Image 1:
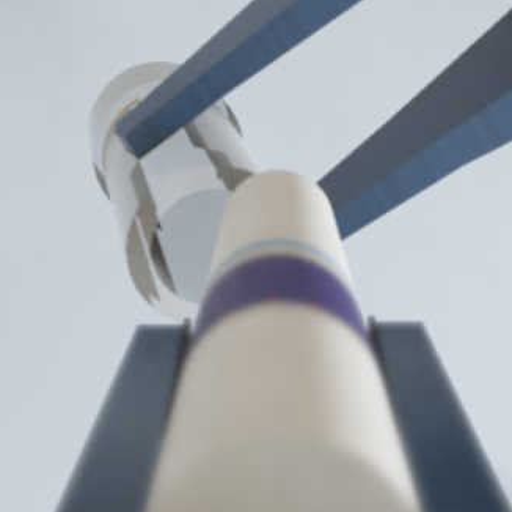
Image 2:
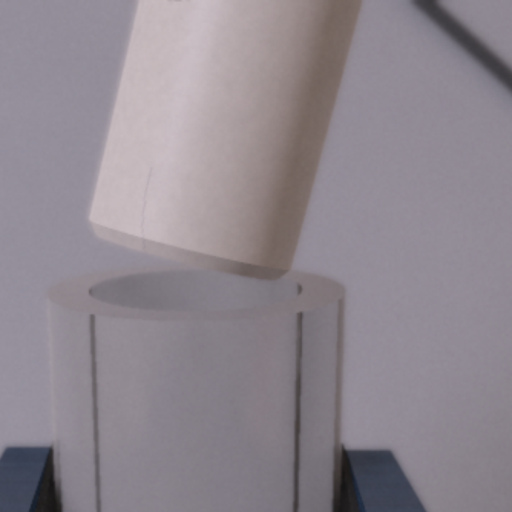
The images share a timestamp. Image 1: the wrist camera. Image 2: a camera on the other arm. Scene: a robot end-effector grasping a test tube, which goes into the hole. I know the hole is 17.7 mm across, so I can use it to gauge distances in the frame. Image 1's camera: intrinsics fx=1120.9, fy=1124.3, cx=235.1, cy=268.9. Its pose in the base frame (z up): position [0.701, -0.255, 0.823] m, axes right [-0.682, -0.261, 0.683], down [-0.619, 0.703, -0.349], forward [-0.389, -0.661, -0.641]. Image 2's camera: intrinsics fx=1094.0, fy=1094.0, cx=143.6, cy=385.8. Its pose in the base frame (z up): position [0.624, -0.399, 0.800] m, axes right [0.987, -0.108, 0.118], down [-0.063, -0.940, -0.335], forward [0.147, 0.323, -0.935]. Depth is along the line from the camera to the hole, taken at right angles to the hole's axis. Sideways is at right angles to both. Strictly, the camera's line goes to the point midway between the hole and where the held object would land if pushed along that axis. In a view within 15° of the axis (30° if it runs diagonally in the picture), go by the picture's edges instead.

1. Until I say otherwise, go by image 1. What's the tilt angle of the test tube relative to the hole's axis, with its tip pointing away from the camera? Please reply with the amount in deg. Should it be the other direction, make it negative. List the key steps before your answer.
If it were straight, the test tube would be seen about 23° from end-on
It's seen about 10° from end-on
Its tail end leans 23 - 10 = 13° nearer to the camera, so its tip points further from the camera
So: +13
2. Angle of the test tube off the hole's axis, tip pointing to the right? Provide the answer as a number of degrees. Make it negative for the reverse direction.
+7
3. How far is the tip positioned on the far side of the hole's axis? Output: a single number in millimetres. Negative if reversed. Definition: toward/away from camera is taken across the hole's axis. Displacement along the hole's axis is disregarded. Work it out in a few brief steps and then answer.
Image 1: tip at (277, 222), hole at (212, 247)
Image 2: tip at (186, 256), hole at (195, 288)
Let g be the gap along the axis, d the offset away from image 1's camera, and s the offset to the right in image 1
s ≈ 9.8 mm
In image 1 it looks 0.7 mm out along the axis: 0.39 g + 0.92 d - 0.07 s = 0.7
In image 2 it looks 2.3 mm out along the axis: 0.98 g + 0.02 d - 0.19 s = 2.3
Solving: g = 4.3 mm, d = -0.3 mm
So: -0.3
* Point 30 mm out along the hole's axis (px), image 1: (253, 337)
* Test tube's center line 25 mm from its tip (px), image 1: (278, 261)
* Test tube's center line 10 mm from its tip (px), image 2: (220, 121)
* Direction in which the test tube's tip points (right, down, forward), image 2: [-0.24, 0.95, 0.19]
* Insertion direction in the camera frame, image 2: [0.02, 0.96, 0.28]
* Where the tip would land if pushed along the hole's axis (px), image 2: (187, 313)
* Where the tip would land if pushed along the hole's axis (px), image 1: (271, 212)
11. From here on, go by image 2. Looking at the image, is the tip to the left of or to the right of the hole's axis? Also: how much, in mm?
0.6 mm left
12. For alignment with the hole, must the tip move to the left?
No
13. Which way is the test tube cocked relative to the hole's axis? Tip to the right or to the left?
Left
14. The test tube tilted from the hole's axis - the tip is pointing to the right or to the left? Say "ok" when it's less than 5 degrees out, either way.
Left
